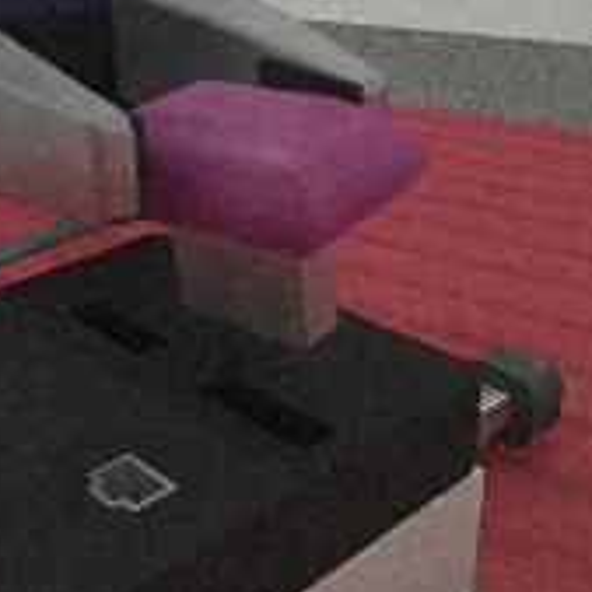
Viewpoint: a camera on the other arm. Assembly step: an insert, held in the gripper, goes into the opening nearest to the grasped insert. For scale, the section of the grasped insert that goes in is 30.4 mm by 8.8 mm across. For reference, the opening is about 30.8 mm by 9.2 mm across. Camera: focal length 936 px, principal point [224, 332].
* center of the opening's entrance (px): [264, 409]
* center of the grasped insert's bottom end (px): [257, 317]
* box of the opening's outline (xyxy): [197, 373, 337, 451]
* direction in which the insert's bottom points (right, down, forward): [0.11, 0.85, 0.51]
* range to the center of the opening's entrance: 18.6 cm
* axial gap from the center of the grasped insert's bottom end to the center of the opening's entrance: 20.9 mm
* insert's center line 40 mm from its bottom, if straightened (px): [250, 104]
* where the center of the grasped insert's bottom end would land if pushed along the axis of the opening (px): [261, 411]
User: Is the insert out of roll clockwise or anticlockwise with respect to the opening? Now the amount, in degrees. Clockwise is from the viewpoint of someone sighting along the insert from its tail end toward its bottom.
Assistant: anticlockwise, 7°
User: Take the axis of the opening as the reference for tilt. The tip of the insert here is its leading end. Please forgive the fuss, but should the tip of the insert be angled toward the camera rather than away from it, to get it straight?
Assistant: Yes
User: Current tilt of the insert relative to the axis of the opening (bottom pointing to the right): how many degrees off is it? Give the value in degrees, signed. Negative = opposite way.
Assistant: 4
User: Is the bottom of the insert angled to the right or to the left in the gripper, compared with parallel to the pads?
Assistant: right
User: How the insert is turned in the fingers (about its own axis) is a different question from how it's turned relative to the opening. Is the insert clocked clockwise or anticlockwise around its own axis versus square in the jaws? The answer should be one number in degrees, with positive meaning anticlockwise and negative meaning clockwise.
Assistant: 19
